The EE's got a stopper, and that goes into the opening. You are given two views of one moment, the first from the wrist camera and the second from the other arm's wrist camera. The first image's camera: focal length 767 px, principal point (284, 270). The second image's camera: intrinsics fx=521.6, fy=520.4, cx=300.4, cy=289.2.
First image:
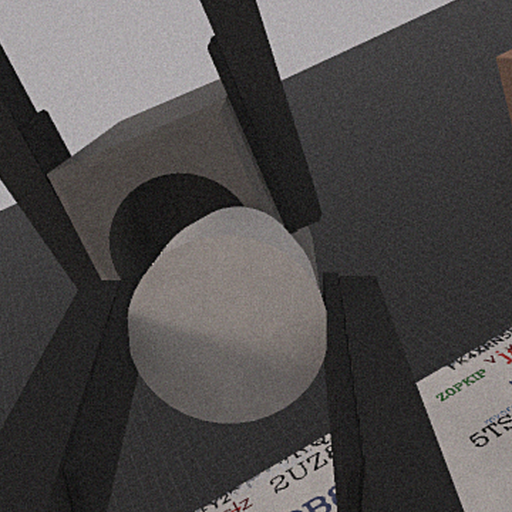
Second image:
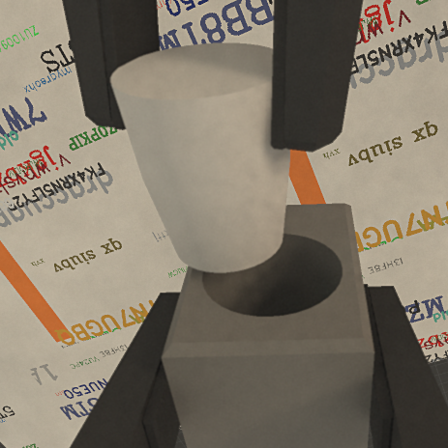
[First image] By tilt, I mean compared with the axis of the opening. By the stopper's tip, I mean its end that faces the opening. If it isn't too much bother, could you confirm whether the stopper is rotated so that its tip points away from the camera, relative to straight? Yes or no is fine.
Yes
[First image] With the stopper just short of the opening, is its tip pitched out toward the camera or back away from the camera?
Back away from the camera
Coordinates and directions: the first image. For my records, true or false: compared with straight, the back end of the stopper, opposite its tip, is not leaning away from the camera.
True
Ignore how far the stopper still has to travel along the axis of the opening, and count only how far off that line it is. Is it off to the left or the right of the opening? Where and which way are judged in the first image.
right
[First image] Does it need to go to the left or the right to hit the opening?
left
